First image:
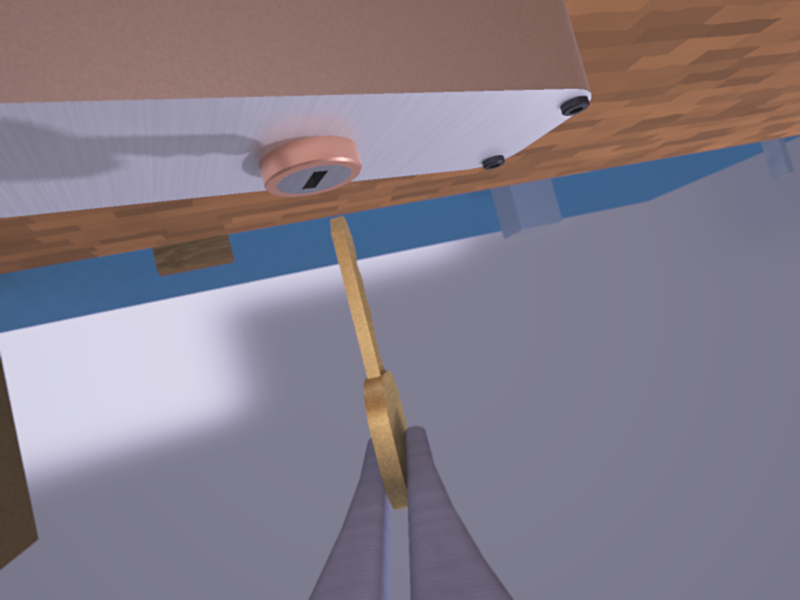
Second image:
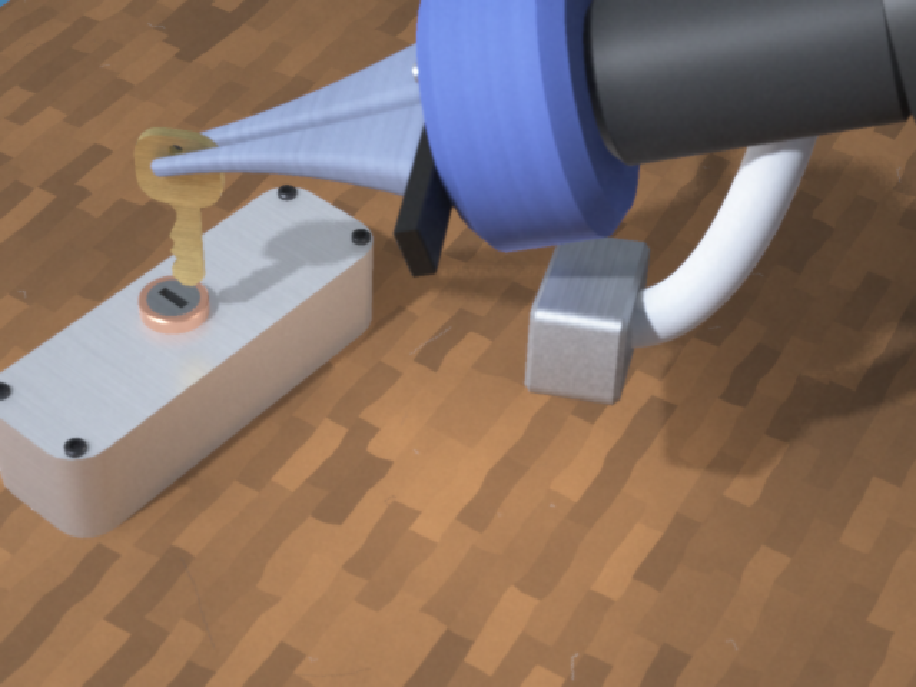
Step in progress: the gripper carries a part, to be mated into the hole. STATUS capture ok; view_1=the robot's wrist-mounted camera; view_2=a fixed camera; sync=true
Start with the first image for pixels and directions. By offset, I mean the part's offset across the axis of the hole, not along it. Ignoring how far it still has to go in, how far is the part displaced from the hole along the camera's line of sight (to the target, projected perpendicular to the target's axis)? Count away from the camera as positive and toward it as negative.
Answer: -6.4 mm

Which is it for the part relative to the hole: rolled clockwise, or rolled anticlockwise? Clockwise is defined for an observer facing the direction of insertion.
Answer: anticlockwise

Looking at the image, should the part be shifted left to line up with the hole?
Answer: Yes

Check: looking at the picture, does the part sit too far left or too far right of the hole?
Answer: Too far right

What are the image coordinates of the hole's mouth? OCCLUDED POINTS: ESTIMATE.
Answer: (314,179)

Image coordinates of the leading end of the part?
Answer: (337,218)

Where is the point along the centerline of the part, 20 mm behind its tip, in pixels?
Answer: (365,327)

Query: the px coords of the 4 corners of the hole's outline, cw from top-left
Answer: (313,171), (328,170), (315,187), (301,189)

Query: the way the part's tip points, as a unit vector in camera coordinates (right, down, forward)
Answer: [-0.25, -0.97, 0.06]

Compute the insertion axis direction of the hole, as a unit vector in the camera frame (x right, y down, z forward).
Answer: [-0.25, -0.97, 0.06]

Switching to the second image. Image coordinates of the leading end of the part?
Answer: (189,282)

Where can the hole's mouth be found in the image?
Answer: (173,297)

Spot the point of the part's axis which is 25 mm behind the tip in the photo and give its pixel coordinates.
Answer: (183,211)

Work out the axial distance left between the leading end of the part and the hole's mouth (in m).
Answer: 0.0100

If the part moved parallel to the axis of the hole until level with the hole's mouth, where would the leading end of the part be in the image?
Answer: (191,309)

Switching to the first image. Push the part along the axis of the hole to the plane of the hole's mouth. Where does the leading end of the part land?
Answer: (324,166)
